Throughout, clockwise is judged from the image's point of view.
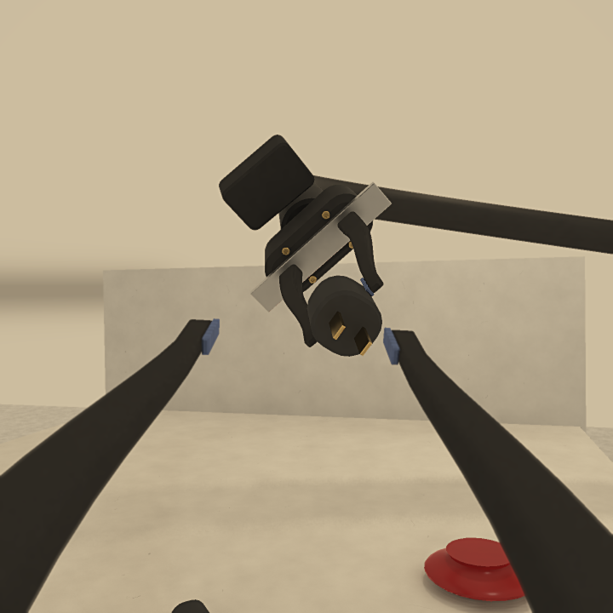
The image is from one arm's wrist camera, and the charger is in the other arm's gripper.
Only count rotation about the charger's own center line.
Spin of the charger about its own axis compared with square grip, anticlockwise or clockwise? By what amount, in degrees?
Anticlockwise, 14°

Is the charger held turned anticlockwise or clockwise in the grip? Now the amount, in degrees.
Anticlockwise, 14°
